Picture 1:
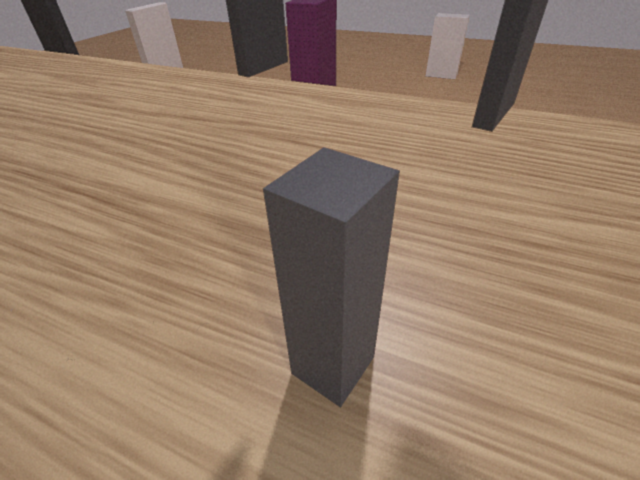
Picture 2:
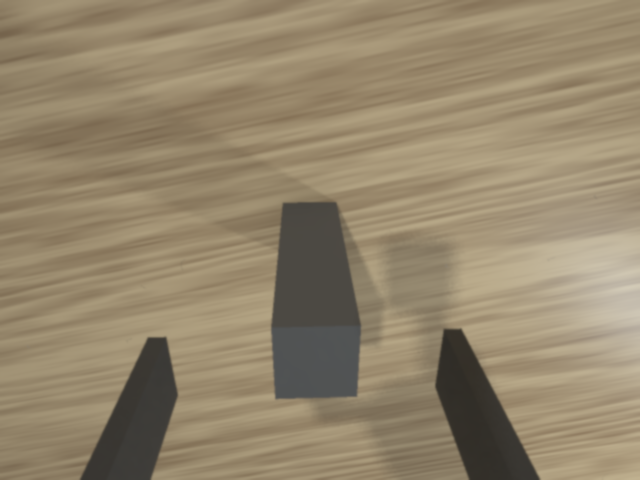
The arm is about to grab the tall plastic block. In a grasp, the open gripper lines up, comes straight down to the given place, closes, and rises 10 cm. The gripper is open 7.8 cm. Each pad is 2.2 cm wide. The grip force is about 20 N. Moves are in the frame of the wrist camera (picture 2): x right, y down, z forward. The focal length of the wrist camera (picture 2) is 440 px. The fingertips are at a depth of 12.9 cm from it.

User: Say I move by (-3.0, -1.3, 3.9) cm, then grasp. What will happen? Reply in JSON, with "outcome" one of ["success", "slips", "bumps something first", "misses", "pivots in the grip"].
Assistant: {"outcome": "bumps something first"}

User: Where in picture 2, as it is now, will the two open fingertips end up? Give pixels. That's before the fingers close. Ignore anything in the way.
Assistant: (126, 303) and (332, 298)
